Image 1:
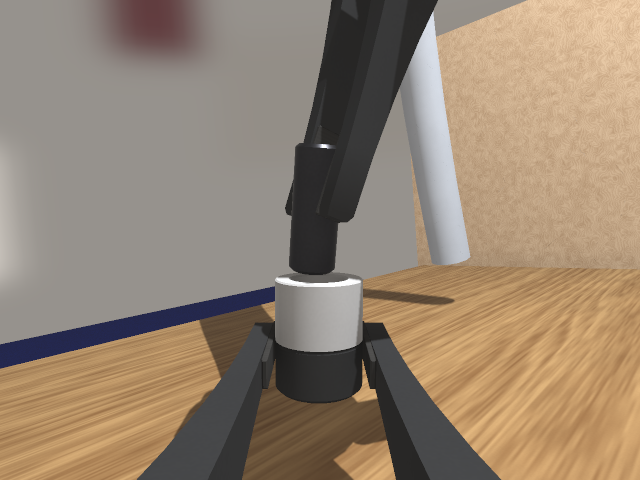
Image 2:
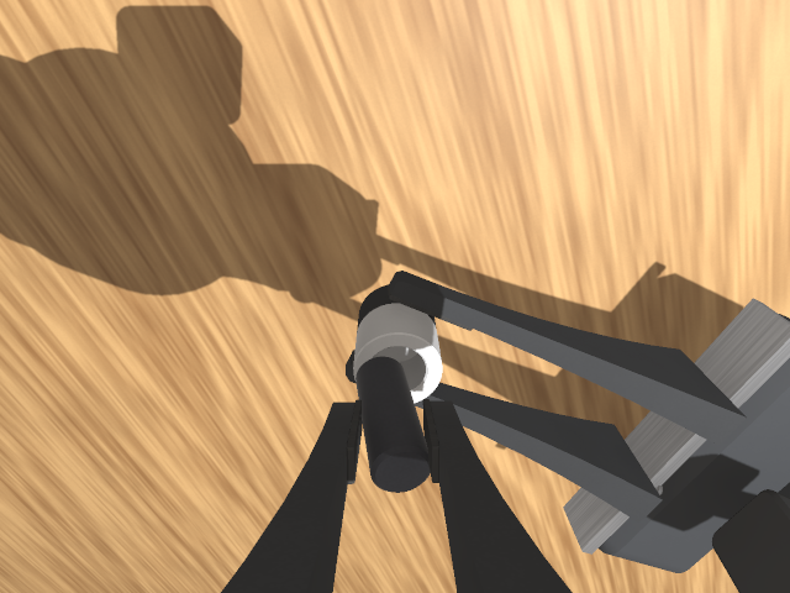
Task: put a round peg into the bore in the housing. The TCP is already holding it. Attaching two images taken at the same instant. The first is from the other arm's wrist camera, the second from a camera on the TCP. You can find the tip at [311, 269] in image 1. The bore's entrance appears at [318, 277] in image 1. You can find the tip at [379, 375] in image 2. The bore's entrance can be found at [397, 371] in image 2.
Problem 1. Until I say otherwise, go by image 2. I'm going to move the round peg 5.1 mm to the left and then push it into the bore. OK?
No. That move goes the wrong way. Tilt the round peg's rear end 8° to the left, pivoting on its tip. Shift the round peg 5.1 mm to the right. Then slide it straight in.
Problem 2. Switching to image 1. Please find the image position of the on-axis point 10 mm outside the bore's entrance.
[318, 243]
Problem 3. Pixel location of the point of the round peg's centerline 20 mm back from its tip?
[316, 202]
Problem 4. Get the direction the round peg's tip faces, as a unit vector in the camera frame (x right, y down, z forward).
[-0.07, 0.98, 0.20]
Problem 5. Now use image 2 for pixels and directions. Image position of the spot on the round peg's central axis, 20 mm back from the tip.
[390, 422]
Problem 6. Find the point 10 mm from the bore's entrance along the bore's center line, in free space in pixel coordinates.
[398, 393]
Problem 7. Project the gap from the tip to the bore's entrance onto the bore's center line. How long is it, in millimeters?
1.8 mm
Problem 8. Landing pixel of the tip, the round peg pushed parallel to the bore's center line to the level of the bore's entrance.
[380, 371]
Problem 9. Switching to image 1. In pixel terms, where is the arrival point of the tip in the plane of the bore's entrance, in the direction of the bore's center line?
[311, 275]
